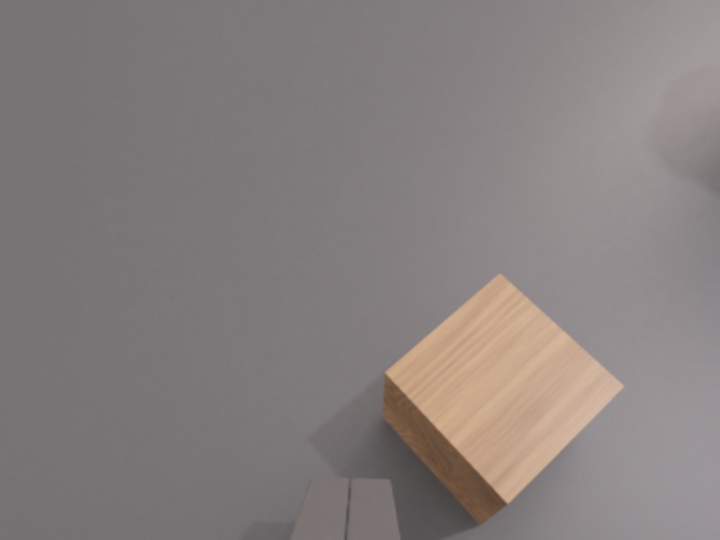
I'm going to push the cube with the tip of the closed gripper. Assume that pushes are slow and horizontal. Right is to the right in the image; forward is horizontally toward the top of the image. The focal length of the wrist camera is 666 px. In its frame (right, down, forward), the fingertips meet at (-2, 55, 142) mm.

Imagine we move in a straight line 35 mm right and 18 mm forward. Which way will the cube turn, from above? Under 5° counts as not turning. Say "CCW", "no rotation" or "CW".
CCW

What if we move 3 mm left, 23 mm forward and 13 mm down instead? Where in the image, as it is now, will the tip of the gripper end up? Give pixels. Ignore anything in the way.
(338, 437)

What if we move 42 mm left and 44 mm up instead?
(70, 497)

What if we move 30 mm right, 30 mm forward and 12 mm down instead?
(470, 405)

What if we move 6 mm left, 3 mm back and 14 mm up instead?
(318, 537)
